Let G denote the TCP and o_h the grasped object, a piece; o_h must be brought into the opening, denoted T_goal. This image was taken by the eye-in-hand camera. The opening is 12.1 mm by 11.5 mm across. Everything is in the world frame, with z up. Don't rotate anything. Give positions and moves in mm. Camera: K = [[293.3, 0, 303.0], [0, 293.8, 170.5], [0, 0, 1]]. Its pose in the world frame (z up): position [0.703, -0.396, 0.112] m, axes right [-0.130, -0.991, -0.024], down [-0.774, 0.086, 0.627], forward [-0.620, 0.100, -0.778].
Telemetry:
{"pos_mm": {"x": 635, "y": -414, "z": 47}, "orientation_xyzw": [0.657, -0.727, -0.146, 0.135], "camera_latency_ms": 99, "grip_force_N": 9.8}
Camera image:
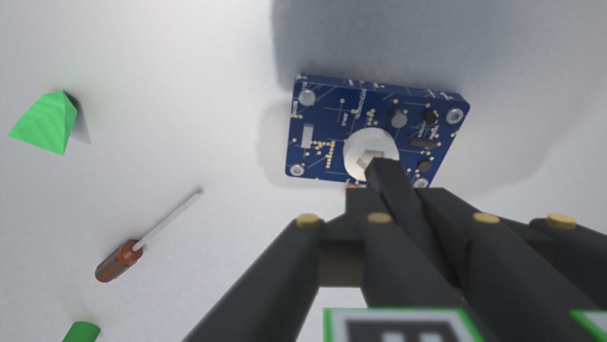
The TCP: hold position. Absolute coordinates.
{"x": 635, "y": -414, "z": 47}
